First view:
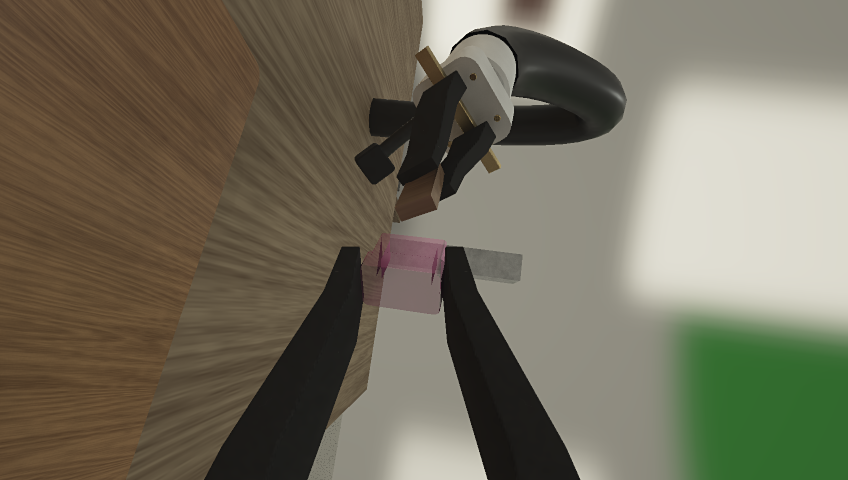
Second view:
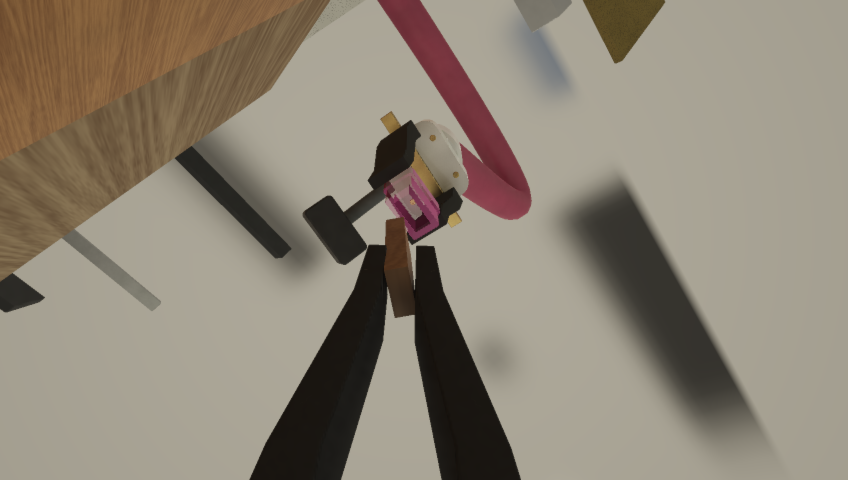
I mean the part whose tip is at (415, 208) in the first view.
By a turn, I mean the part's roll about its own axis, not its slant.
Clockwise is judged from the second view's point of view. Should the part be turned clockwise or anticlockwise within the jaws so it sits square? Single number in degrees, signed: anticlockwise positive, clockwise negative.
-11
